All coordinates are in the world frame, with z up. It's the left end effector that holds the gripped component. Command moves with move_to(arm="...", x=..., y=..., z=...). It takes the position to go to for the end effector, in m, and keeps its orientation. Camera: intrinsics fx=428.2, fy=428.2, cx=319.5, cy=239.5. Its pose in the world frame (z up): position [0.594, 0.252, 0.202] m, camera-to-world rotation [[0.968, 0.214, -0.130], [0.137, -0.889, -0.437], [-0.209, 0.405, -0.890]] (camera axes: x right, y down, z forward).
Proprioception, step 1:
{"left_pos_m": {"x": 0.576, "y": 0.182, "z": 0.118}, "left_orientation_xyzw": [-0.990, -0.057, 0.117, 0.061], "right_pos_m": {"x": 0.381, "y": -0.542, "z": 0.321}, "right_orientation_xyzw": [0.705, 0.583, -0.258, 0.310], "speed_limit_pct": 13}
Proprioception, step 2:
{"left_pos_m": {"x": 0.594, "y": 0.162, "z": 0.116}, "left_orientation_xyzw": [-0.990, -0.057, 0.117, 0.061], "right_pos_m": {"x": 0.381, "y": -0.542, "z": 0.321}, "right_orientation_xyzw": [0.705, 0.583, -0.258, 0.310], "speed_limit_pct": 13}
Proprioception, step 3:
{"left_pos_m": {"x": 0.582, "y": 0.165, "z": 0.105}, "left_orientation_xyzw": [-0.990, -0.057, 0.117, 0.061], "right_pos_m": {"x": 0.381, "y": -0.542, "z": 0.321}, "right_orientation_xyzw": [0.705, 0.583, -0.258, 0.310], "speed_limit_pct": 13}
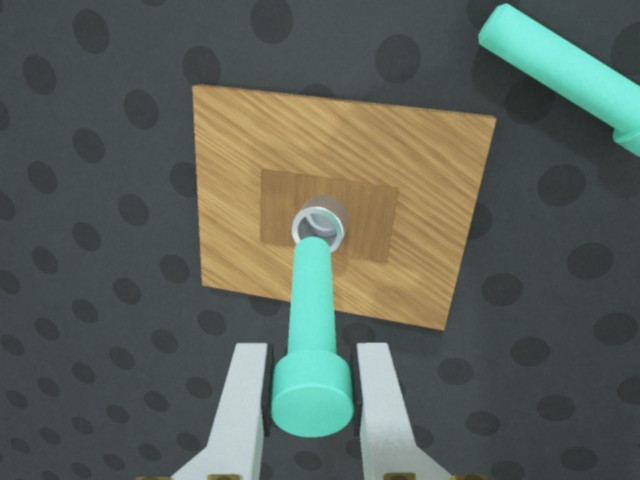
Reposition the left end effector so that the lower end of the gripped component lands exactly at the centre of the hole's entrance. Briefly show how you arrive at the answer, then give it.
Now at {"x": 0.582, "y": 0.165, "z": 0.105}
Move by {"x": -0.001, "y": 0.003, "z": -0.011}
x: 0.582 - 0.001 = 0.581
y: 0.165 + 0.003 = 0.168
z: 0.105 - 0.011 = 0.094
So: move_to(arm="left", x=0.581, y=0.168, z=0.094)
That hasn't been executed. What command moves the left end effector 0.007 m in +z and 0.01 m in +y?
move_to(arm="left", x=0.582, y=0.175, z=0.112)
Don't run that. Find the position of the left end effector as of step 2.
{"x": 0.594, "y": 0.162, "z": 0.116}
